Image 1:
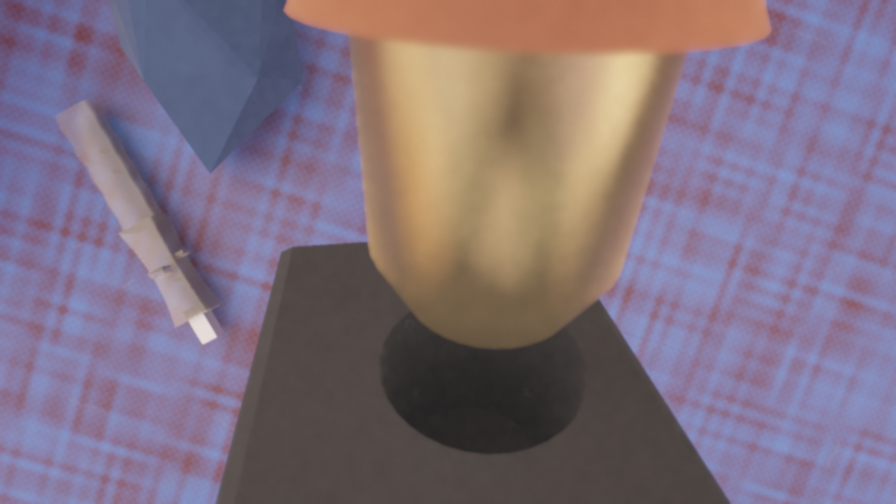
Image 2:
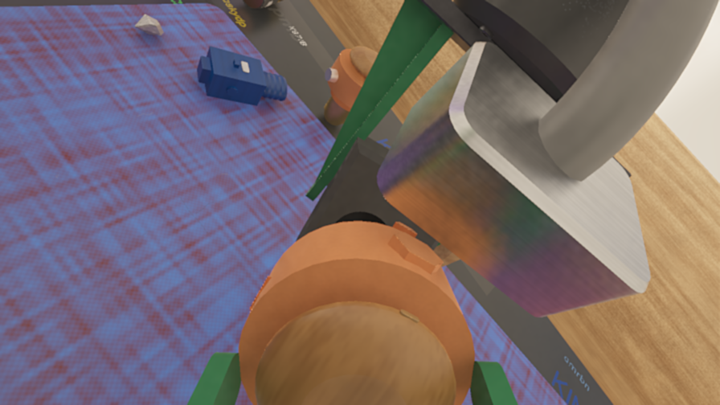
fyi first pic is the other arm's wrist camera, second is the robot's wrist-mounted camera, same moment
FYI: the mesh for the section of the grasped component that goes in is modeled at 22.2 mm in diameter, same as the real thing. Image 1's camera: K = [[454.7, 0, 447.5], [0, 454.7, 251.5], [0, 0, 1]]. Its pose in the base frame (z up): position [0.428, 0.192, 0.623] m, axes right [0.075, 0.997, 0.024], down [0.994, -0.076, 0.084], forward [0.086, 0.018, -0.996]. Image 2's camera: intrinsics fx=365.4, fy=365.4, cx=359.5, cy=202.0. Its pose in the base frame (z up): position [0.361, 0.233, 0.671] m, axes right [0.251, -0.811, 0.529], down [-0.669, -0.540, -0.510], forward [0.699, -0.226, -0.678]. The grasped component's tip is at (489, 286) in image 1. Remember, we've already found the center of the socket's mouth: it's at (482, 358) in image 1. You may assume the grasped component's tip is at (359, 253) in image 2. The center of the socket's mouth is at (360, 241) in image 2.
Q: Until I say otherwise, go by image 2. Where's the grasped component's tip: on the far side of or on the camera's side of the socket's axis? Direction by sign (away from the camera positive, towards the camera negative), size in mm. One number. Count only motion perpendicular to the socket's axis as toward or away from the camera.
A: 0.0
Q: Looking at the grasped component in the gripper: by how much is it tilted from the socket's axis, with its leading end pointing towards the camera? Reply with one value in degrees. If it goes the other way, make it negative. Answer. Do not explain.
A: 0
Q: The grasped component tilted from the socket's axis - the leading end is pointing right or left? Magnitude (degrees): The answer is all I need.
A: 0°
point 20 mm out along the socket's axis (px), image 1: (497, 195)
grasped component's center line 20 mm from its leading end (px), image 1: (509, 70)
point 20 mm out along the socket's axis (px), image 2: (359, 266)
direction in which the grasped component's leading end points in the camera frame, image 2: [0.01, -0.28, 0.96]
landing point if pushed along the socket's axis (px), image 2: (360, 241)
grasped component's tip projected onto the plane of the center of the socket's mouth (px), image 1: (482, 358)
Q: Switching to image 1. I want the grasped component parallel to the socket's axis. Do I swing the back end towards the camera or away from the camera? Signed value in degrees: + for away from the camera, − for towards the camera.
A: 0
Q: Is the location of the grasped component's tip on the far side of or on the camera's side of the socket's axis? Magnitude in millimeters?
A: 0.0 mm
